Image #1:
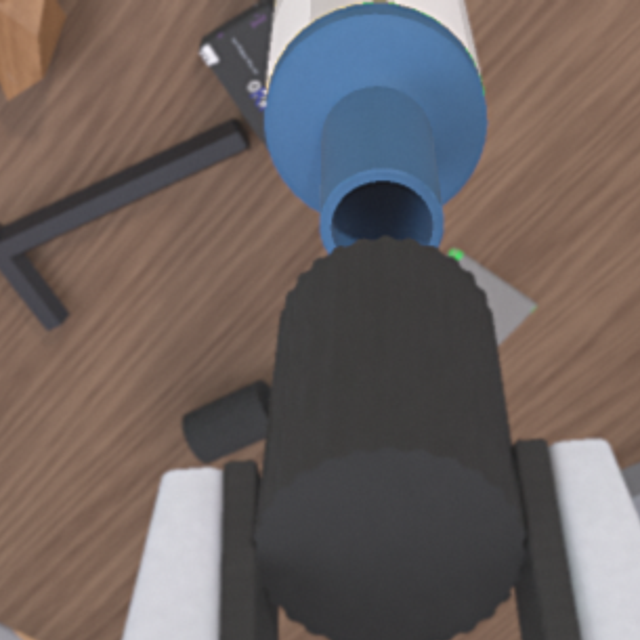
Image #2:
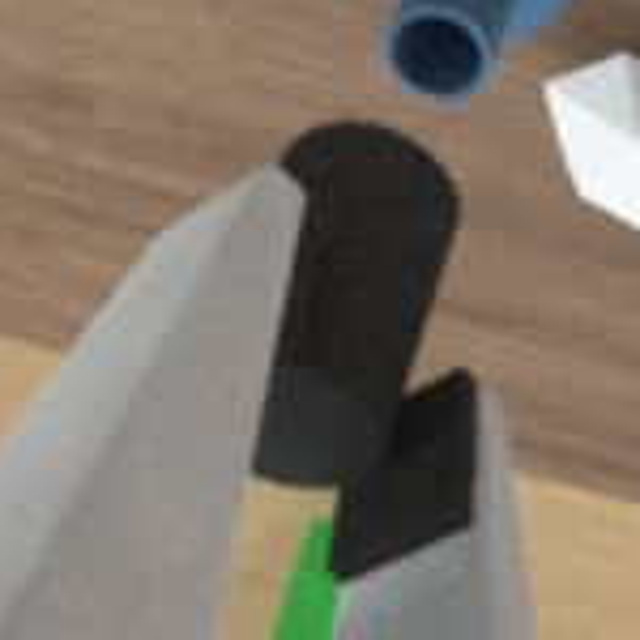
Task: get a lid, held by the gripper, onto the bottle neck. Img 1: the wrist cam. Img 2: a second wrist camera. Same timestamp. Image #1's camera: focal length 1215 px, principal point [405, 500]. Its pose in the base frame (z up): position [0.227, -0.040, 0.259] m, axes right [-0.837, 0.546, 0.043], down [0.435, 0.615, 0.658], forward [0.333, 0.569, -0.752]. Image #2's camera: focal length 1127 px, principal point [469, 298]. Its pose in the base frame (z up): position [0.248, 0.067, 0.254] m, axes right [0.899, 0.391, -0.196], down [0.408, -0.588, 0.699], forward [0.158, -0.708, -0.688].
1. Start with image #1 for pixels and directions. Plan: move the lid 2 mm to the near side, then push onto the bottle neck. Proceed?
No. That move goes the wrong way. Tilt the lid's tail end 2.0 degrees to the far side, pivoting on its leading end. Move the lid 2 mm to the far side. Then slide it straight on.
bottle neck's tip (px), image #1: [382, 227]
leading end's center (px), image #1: [386, 334]
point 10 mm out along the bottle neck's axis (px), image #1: [385, 289]
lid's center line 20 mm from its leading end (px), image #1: [389, 509]
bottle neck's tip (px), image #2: [437, 56]
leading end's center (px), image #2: [369, 195]
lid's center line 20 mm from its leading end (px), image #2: [294, 378]
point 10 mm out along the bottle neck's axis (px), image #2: [412, 118]
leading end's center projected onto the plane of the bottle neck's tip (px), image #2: [421, 65]
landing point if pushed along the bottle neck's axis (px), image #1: [379, 207]
